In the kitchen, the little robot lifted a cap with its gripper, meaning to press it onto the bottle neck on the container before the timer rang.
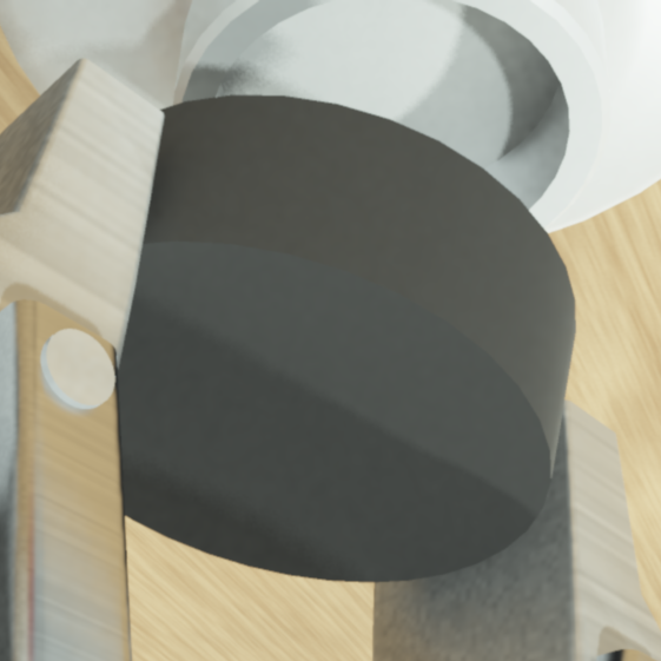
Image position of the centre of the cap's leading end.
[308, 297]
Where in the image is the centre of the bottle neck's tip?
[386, 141]
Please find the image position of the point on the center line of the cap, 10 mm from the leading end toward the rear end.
[278, 392]
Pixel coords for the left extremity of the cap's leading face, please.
[62, 253]
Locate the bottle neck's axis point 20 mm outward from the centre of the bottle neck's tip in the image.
[381, 319]
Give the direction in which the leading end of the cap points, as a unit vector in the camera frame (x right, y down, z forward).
[0.27, -0.81, 0.52]
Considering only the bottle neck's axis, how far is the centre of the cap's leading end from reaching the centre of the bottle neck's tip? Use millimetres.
15.8 mm
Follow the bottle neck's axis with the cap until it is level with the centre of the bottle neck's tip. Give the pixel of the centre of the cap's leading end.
[317, 161]
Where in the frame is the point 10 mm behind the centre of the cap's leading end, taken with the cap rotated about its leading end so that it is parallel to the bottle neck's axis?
[301, 394]
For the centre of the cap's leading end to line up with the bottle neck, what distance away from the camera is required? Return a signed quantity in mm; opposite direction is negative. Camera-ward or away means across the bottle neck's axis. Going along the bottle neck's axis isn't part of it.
-2.6
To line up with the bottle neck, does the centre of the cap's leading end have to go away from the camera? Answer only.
no
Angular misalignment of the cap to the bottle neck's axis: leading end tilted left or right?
right
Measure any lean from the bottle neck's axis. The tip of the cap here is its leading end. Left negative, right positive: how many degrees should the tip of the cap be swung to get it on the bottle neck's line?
-10°
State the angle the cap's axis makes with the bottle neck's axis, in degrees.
10
